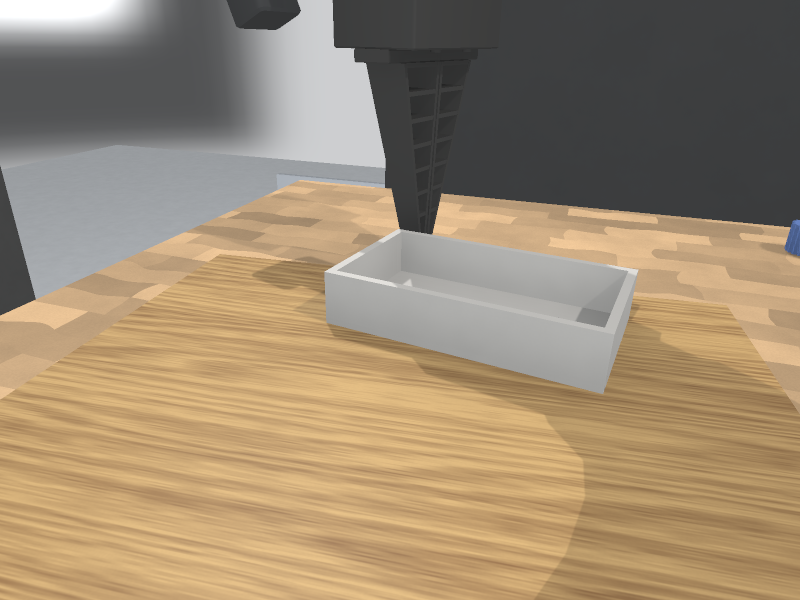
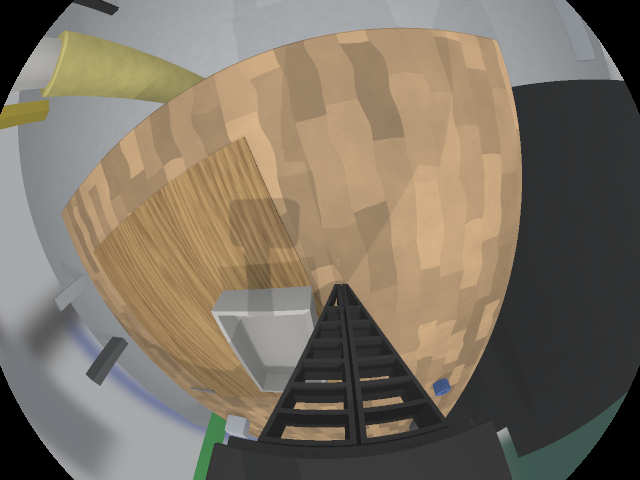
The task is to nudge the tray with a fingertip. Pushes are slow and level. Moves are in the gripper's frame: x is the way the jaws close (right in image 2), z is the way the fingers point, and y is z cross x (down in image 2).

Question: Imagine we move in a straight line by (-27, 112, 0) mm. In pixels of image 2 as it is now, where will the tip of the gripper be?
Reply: (310, 371)

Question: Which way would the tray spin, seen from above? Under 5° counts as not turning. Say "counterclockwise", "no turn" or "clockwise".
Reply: clockwise

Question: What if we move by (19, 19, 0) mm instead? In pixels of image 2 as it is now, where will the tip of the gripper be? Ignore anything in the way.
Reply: (363, 308)
